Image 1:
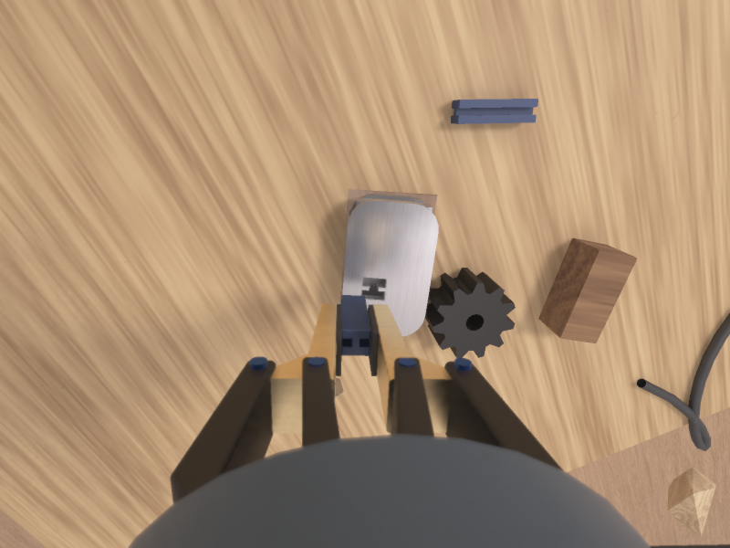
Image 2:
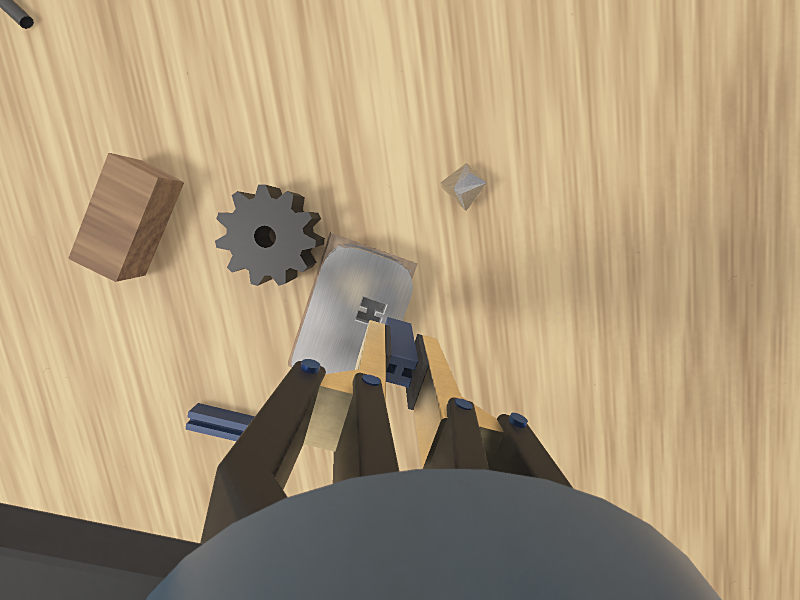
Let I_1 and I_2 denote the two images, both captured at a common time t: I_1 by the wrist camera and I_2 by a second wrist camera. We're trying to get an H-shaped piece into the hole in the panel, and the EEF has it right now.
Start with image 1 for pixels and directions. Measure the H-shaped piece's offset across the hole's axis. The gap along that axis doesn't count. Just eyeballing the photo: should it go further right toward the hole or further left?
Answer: It should go further right.
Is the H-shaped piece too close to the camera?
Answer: Yes.
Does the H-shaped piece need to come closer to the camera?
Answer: No.
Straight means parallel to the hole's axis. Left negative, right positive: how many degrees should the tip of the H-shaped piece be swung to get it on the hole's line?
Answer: 2°
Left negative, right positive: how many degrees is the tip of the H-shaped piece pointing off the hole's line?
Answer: -2°
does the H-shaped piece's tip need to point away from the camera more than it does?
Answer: no
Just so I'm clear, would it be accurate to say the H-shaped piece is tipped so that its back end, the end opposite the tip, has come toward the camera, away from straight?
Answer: Yes
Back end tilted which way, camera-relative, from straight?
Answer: Toward the camera.
